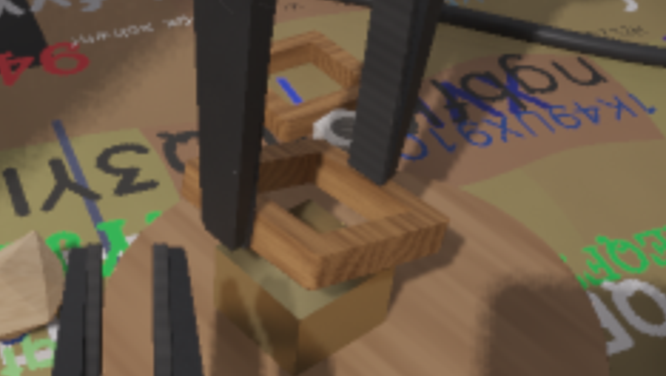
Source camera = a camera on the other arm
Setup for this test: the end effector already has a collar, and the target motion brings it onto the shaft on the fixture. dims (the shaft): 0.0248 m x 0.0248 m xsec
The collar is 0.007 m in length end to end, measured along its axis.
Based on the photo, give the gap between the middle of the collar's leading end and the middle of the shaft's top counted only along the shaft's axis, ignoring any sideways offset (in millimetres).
7
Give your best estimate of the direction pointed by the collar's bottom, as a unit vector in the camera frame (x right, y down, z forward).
[-0.14, 0.83, 0.54]
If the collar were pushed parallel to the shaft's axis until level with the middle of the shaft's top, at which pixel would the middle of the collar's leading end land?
(308,250)
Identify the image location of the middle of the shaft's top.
(305,255)
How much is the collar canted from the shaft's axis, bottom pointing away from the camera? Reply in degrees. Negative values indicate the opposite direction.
-13.0
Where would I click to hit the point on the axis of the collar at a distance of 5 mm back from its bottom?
(317,199)
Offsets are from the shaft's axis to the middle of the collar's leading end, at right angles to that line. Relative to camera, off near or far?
Far
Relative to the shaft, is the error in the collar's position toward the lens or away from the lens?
Away from the lens
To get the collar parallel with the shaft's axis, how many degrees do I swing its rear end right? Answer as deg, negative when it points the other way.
-8.0
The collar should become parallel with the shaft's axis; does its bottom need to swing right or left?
right
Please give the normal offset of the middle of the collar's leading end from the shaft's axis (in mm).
2
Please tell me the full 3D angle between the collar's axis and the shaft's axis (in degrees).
15.2
